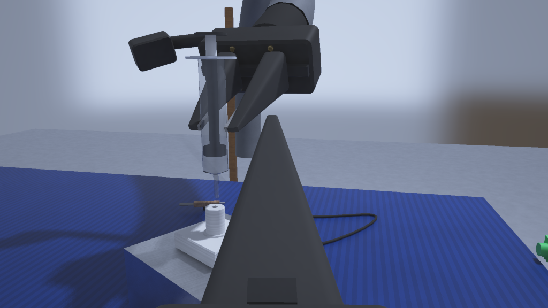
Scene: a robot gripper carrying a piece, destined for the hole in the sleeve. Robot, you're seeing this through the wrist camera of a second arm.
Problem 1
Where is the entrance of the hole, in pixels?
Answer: (214, 206)
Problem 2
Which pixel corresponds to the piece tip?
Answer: (216, 197)
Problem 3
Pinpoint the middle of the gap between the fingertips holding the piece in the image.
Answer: (212, 129)
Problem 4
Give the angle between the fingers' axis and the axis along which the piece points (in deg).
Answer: 66.2°
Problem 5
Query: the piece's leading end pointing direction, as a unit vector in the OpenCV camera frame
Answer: [0.00, 0.97, 0.23]
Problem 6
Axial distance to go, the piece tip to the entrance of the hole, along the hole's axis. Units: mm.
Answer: 3.8 mm
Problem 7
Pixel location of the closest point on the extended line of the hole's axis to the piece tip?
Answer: (214, 201)
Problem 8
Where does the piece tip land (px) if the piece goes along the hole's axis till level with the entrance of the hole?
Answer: (216, 202)
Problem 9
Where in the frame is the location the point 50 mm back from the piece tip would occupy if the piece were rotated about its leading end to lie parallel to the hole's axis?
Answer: (214, 128)
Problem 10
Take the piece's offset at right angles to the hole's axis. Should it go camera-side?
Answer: Yes.
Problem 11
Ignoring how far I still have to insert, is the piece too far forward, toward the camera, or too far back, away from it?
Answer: It's too far back.
